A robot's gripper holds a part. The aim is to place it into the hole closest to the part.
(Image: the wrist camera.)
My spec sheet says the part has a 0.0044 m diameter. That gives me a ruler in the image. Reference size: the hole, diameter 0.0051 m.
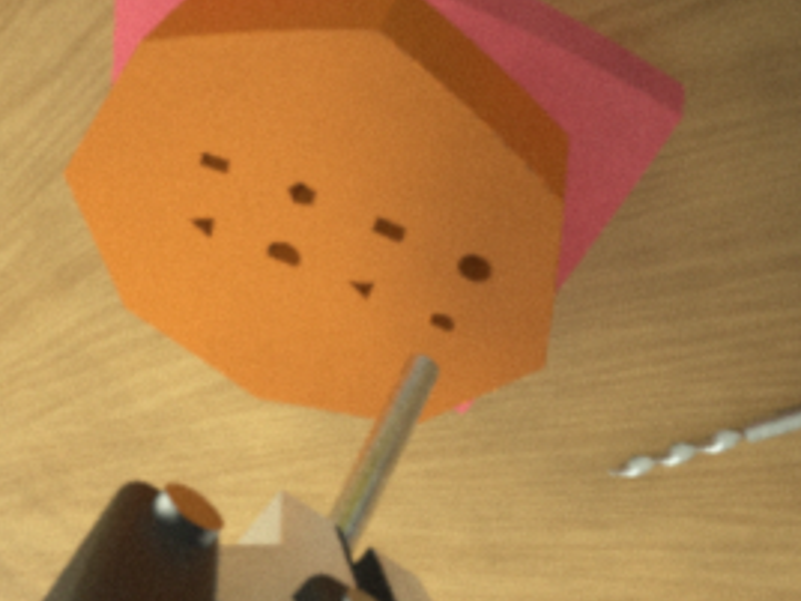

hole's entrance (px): [474, 268]
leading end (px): [423, 364]
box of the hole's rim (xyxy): [457, 254, 492, 282]
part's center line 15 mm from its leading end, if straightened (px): [394, 461]
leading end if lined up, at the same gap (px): [446, 383]
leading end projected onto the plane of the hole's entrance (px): [455, 251]
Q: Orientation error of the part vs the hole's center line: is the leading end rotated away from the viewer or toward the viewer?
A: toward
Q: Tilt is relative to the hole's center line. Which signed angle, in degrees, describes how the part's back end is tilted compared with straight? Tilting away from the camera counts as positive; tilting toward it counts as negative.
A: +4.3°
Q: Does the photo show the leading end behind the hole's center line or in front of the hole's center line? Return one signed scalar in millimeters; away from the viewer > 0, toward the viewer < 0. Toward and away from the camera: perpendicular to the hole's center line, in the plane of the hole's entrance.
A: -2.2
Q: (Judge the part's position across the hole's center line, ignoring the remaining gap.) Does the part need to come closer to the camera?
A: No.
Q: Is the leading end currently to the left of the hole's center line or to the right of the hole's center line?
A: left
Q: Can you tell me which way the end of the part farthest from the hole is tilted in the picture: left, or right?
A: Left
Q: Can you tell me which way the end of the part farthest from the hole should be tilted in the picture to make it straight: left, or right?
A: Right
